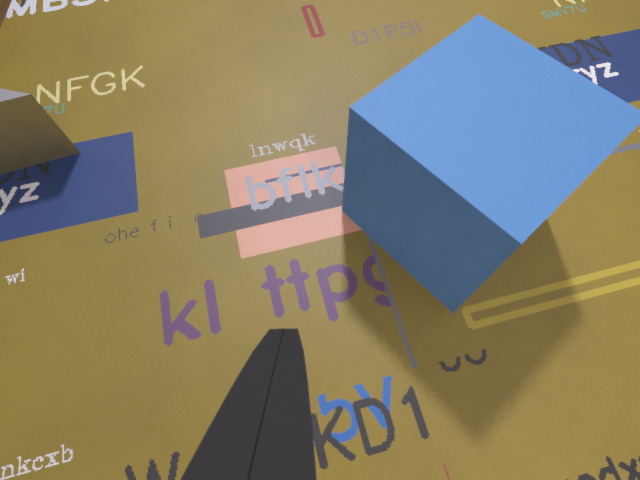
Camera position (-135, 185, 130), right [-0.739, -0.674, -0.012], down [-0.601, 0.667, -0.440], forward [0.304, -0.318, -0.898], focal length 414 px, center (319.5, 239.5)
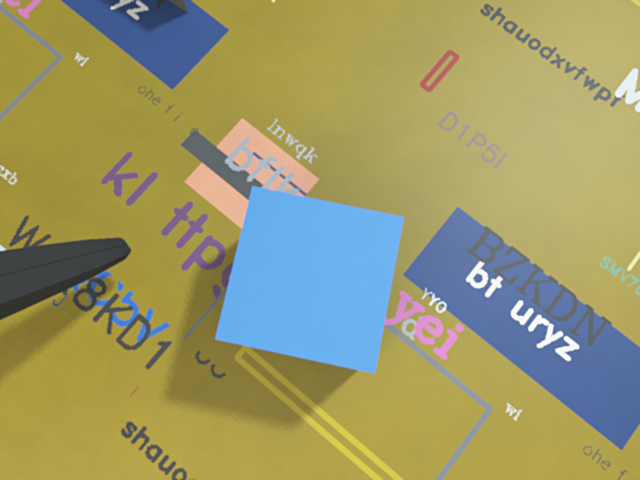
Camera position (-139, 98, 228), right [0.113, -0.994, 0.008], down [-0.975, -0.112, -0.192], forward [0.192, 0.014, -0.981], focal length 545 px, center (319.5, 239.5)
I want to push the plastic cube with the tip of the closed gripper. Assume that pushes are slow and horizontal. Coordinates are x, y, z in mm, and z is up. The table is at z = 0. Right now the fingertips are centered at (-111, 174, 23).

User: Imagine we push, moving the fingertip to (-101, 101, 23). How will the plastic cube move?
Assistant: It slides, and turns clockwise by about 30° (seen from above).
